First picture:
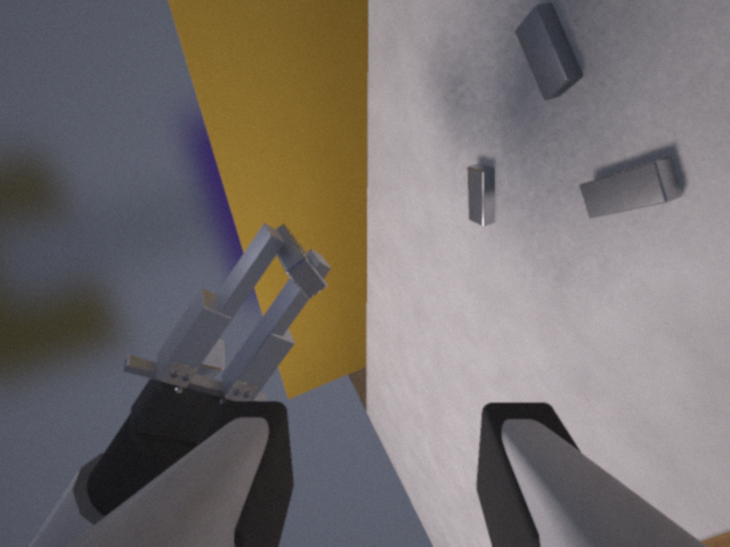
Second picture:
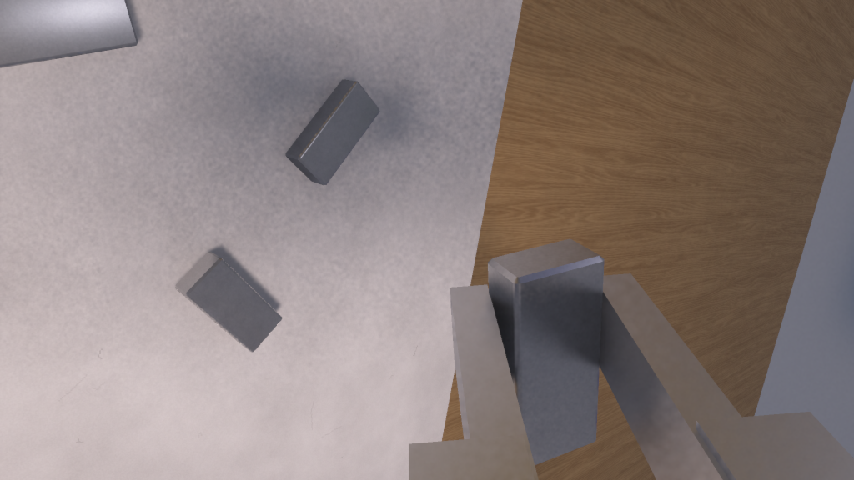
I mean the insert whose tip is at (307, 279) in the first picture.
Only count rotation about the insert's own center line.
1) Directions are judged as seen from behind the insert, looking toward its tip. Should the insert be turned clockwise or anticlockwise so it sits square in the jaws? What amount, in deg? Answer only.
21° clockwise
